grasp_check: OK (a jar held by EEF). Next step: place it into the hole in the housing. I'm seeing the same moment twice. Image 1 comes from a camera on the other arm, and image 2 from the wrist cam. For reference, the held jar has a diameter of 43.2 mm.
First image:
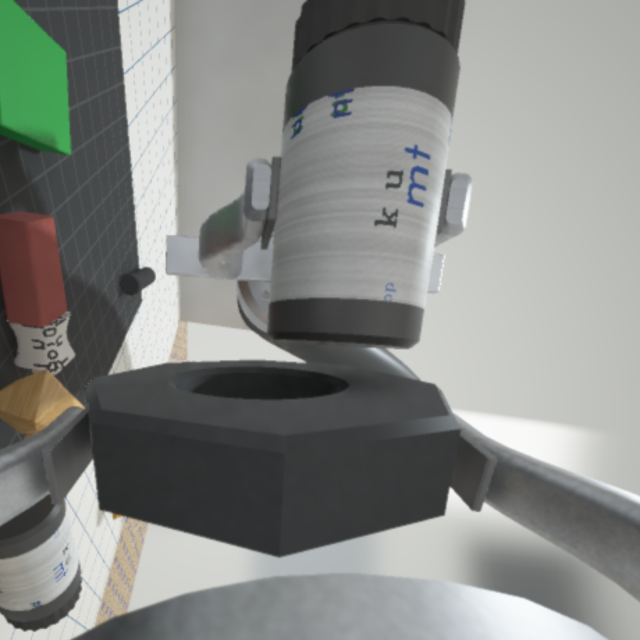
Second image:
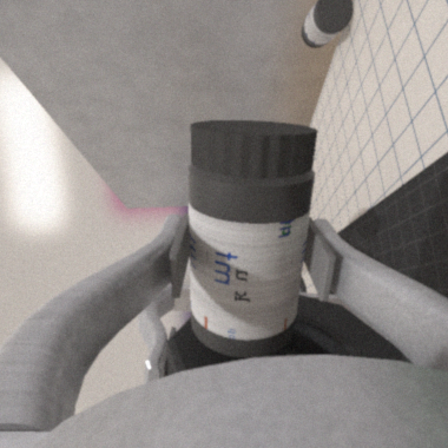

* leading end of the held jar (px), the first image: (338, 344)
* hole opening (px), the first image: (257, 379)
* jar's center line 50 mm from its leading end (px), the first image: (359, 158)
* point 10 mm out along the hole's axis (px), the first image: (258, 346)
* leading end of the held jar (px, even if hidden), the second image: (242, 321)
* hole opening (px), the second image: (294, 347)
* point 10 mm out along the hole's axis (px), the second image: (297, 327)
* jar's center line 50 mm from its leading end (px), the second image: (248, 211)
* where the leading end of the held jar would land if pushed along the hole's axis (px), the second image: (240, 343)
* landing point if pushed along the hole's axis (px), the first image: (335, 381)
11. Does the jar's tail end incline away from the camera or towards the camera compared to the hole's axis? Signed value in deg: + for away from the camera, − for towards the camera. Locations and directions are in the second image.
-6
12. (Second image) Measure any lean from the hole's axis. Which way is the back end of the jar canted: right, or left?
It's canted left.
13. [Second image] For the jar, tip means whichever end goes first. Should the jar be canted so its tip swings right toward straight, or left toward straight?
Left
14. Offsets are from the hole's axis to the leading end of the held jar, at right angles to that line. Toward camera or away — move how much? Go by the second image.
4 mm away from the camera.
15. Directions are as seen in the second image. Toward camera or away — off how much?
4 mm toward the camera.
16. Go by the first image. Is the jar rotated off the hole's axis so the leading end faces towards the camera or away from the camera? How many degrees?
towards, 6°
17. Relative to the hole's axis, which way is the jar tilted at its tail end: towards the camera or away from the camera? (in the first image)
away
